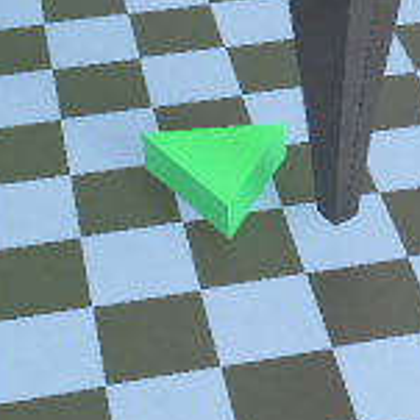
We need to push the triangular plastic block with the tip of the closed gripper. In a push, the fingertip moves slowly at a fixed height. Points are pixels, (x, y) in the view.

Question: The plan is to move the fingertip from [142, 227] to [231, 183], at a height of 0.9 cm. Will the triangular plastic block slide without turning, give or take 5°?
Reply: No.

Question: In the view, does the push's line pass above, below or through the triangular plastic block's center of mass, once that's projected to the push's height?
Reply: Below it

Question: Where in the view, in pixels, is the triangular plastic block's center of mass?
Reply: [219, 169]

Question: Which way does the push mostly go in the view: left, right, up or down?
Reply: right
